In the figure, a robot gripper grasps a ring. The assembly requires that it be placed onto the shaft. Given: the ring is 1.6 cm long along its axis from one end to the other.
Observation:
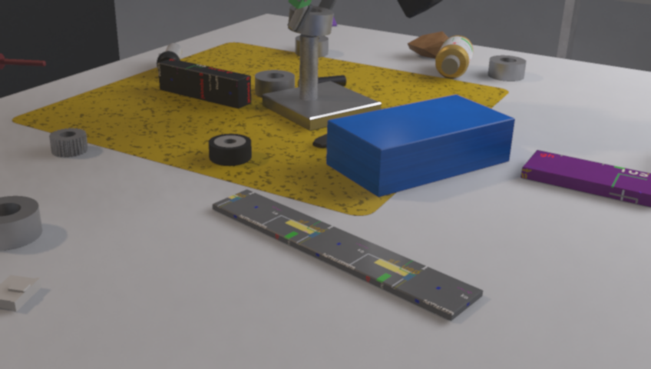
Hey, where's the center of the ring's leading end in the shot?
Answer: (309, 30)
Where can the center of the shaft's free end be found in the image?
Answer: (309, 35)
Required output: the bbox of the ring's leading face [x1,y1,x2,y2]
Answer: [287, 24, 331, 36]
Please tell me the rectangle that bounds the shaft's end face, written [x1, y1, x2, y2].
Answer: [299, 33, 318, 37]
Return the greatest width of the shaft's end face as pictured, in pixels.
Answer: 19 px
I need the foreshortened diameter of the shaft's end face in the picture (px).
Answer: 5 px
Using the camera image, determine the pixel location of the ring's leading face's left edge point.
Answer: (287, 27)
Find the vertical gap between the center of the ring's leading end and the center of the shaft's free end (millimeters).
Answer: 4.1 mm
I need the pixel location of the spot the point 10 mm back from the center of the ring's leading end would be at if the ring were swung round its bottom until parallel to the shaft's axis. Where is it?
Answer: (309, 17)
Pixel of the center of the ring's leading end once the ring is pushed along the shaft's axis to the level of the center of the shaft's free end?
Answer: (309, 35)
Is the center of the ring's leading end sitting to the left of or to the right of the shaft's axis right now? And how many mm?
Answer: right, 0.1 mm
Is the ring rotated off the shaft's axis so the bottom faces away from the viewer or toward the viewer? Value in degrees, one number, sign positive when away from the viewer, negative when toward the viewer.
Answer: -0.3
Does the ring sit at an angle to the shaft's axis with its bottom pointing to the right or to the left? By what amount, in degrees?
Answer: left, 5.7°
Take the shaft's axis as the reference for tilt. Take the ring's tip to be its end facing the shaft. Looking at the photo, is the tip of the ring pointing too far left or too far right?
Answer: It's pointing too far left.
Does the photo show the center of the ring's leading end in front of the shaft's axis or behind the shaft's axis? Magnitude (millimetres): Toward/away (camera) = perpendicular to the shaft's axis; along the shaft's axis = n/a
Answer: Hard to tell from this view: somewhere between 4.0 mm in front and 10.0 mm behind. I'd look again from closer, or from another side.
